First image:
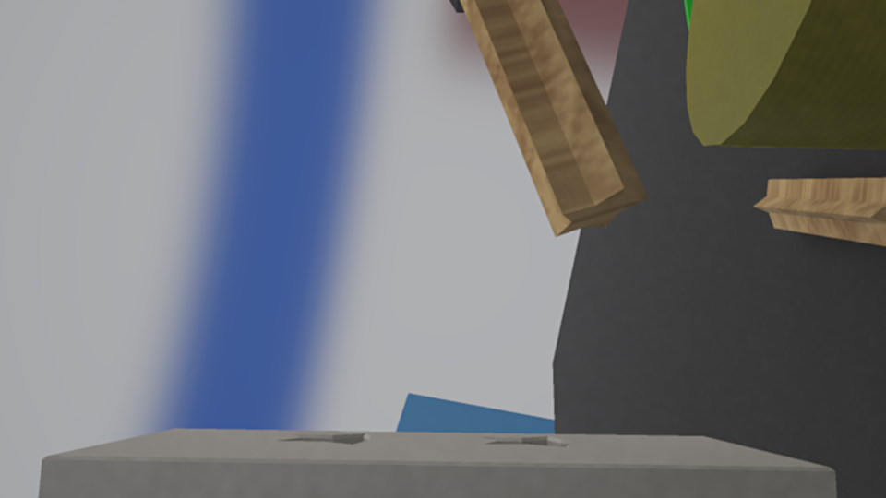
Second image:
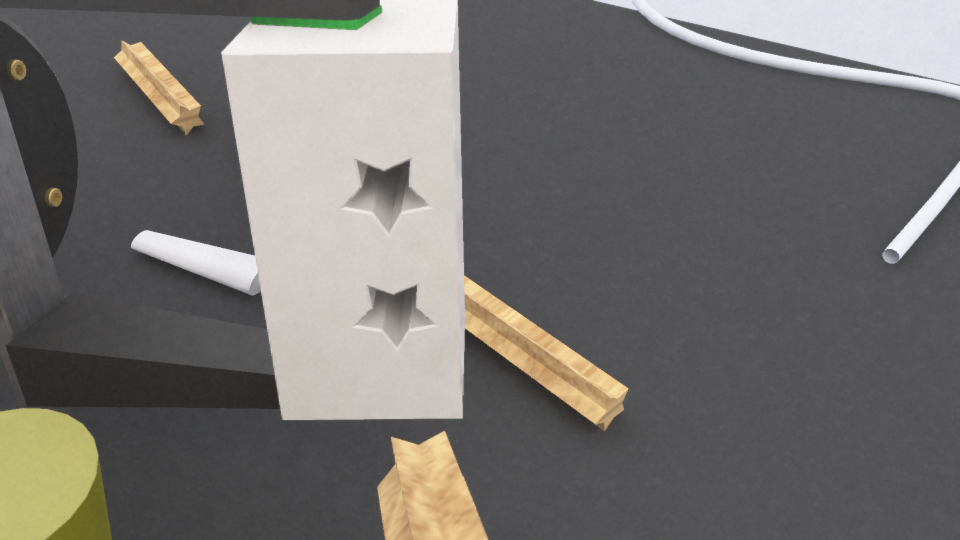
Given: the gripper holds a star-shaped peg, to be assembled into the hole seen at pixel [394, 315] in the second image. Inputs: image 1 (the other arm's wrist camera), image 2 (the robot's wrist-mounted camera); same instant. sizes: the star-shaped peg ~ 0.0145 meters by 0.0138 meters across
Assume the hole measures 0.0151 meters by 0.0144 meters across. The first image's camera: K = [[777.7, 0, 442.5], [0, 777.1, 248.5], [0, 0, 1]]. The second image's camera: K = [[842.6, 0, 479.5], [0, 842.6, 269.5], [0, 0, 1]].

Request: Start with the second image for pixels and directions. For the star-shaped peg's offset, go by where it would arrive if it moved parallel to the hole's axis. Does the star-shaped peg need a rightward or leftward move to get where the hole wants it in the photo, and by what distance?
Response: Leftward, 7.7 mm
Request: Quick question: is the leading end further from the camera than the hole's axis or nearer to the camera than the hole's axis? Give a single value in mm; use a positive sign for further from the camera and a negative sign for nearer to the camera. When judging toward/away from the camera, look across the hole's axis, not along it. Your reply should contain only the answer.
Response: 8.9
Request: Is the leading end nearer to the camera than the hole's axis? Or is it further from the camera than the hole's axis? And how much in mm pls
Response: further, 8.9 mm
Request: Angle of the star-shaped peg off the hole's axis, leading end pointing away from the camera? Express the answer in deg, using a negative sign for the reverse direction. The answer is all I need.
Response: 20
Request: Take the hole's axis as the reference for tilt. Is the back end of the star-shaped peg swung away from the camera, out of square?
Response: No
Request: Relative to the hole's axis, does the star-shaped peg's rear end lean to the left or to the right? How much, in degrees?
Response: right, 8 degrees
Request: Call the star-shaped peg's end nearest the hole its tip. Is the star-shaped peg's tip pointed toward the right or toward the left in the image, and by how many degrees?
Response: Toward the left, 8°
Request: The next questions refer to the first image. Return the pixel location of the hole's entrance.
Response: (536, 441)
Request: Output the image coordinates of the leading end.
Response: (599, 213)
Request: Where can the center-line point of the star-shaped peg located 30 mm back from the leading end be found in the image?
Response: (527, 45)
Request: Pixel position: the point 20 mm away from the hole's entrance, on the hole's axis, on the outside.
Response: (535, 287)
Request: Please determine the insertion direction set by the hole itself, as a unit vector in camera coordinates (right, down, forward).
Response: [-0.01, 0.99, -0.16]
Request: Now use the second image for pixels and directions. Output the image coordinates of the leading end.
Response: (420, 468)
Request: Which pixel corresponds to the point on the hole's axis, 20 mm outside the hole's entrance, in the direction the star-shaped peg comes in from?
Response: (384, 378)
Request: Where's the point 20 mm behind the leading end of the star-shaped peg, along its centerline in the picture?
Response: (436, 526)
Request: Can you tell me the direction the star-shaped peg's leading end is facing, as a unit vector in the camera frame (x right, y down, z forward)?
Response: [-0.18, -0.19, 0.97]
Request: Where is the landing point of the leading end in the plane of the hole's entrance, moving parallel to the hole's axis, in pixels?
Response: (429, 356)
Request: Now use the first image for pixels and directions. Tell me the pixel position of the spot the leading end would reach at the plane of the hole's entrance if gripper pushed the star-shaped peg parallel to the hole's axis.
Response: (602, 438)
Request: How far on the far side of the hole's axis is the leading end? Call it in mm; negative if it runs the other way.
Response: 7.9
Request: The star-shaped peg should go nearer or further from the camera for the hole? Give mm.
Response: Nearer, 7.9 mm.
